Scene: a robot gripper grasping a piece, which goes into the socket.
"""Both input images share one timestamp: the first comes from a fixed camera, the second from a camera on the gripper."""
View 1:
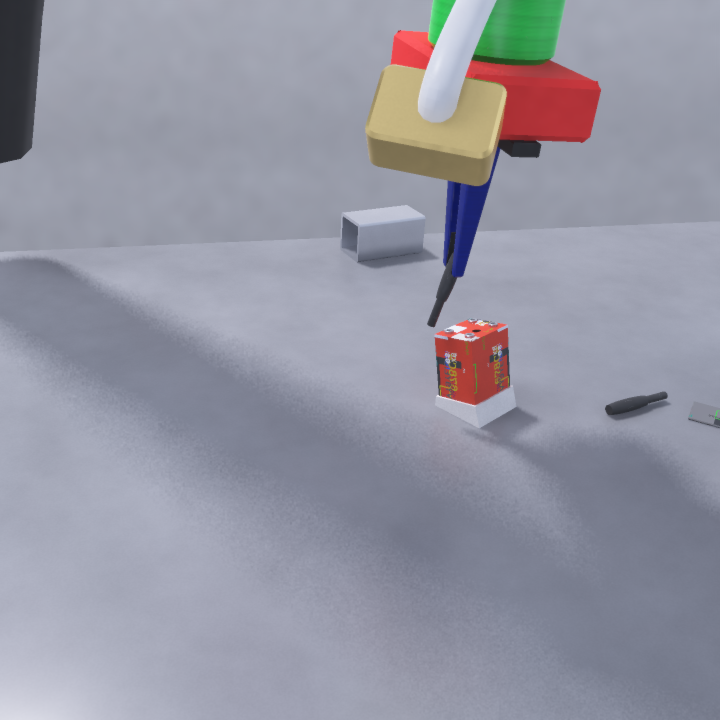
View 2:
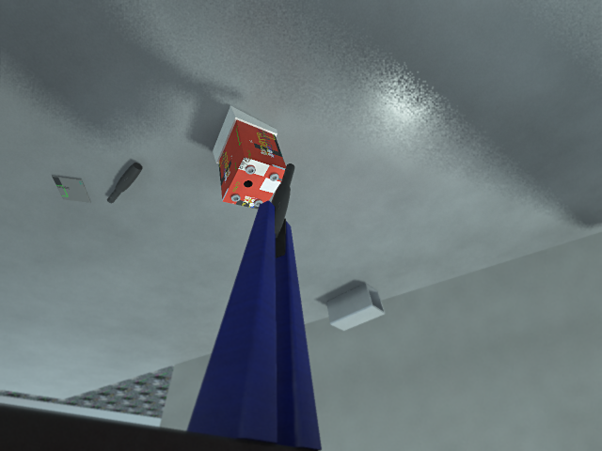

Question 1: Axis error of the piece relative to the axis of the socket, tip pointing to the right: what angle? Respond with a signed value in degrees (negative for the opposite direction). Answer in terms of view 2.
24
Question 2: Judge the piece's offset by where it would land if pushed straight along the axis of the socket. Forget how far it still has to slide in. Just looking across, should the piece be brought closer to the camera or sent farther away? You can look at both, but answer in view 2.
farther away
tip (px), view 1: (430, 325)
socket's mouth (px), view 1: (476, 330)
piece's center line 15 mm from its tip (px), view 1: (441, 299)
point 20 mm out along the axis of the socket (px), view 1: (474, 294)
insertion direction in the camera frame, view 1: [0.10, 0.94, 0.34]
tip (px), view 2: (290, 167)
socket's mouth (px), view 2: (248, 184)
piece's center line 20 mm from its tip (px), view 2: (282, 195)
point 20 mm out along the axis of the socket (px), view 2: (253, 211)
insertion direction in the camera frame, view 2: [-0.25, -0.76, 0.60]
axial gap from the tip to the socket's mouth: 0.008 m
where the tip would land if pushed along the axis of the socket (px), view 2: (287, 157)
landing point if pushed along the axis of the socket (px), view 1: (431, 339)
